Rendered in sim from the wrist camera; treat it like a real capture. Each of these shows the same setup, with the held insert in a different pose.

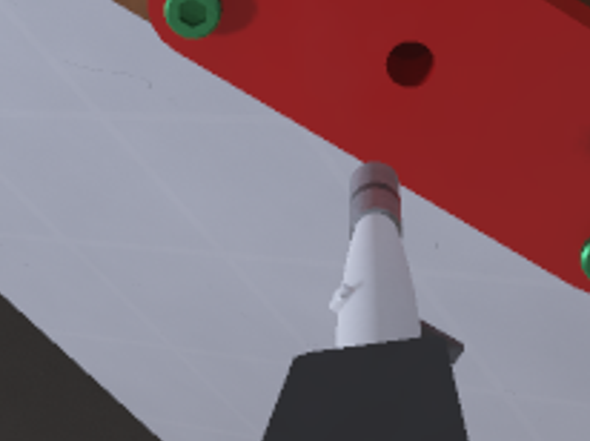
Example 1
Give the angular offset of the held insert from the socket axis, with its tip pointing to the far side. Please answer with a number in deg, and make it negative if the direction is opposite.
-0.1
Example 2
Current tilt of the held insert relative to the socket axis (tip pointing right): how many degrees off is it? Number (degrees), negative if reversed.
-0.7
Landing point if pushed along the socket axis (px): (374, 143)
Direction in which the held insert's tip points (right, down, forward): [-0.02, -0.33, 0.95]
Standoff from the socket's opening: 11 mm

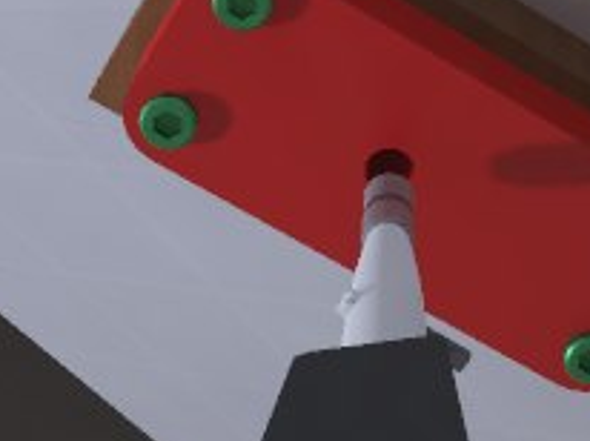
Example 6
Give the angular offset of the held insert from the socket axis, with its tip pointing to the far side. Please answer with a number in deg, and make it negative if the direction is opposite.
3.7
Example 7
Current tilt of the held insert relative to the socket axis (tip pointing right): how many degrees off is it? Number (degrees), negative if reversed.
0.7
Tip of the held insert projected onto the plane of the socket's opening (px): (389, 171)
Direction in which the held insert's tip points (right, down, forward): [0.01, -0.30, 0.95]
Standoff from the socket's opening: 6 mm

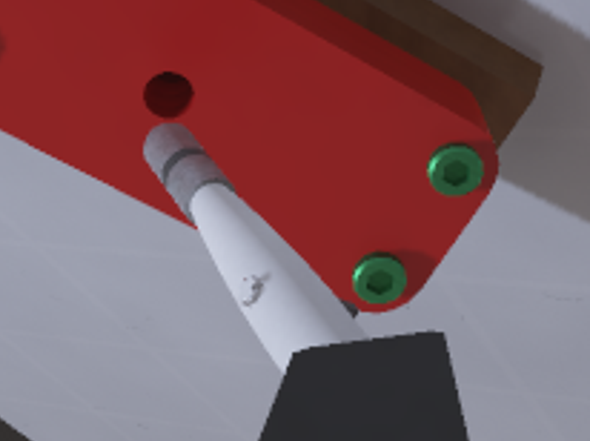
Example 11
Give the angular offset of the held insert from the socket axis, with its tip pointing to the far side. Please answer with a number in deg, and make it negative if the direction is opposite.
-1.3
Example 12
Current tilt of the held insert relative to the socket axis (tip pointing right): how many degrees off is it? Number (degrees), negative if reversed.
-21.1
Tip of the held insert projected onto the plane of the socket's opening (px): (168, 95)
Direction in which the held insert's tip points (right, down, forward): [-0.44, -0.41, 0.80]
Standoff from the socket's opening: 12 mm

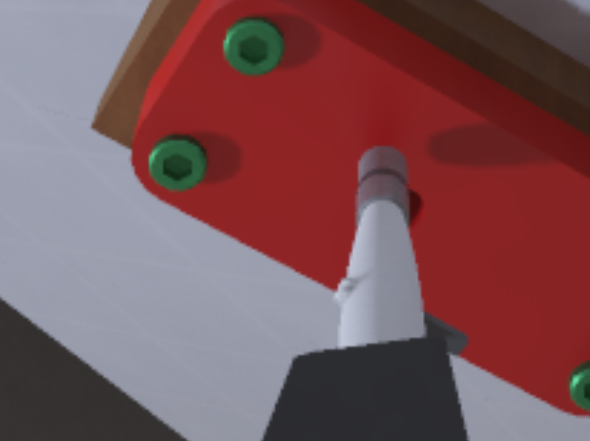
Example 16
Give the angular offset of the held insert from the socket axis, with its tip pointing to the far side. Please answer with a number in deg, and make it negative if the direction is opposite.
3.8
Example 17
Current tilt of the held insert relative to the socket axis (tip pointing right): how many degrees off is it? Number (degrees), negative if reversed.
1.5
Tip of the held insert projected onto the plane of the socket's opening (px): (382, 150)
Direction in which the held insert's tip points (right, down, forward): [0.00, -0.36, 0.93]
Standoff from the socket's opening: 3 mm

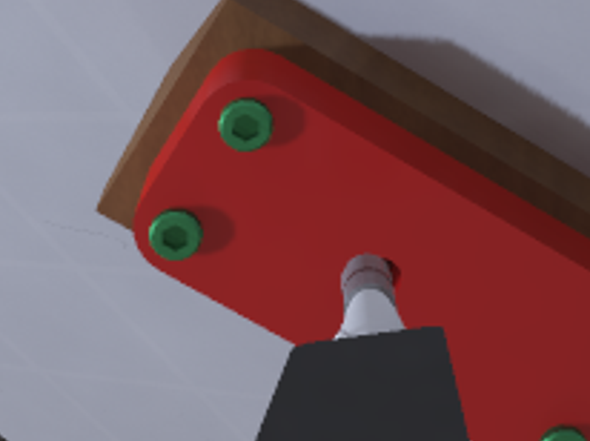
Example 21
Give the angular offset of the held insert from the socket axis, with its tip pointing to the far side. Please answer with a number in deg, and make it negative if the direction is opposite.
10.1
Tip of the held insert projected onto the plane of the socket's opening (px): (363, 218)
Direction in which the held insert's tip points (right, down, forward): [-0.04, -0.13, 0.99]
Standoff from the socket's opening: 16 mm

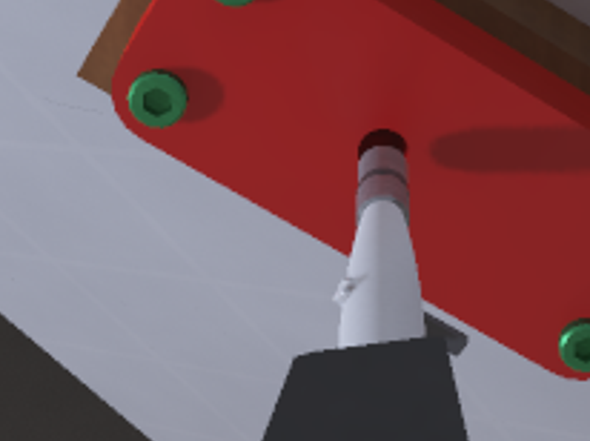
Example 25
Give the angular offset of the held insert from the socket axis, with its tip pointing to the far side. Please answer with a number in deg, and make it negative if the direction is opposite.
0.0
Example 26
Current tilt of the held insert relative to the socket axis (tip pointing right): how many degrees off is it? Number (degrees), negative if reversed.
0.0
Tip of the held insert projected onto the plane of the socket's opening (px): (383, 152)
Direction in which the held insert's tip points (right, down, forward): [0.00, -0.36, 0.93]
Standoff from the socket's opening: 3 mm
